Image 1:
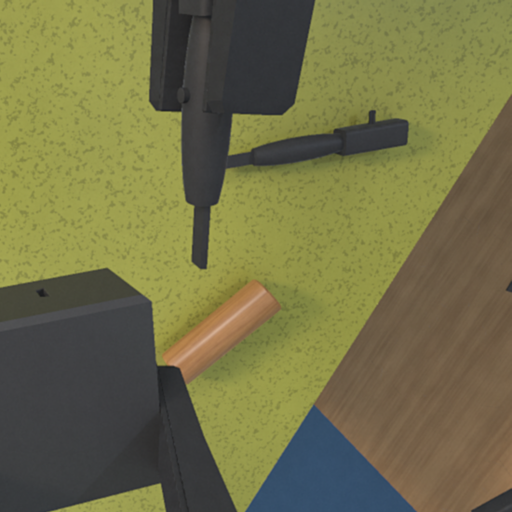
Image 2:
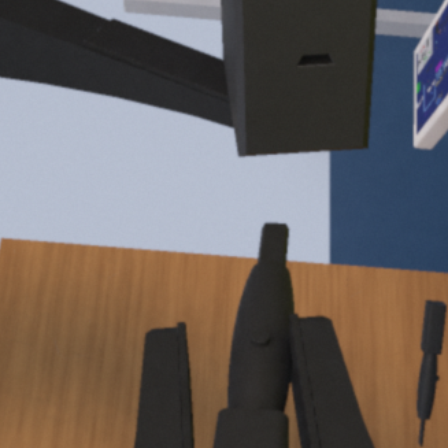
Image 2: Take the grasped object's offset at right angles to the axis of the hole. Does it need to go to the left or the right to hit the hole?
right
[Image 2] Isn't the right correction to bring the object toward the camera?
Yes
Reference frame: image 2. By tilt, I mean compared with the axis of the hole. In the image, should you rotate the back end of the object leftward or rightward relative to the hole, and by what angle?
Rightward, 10°
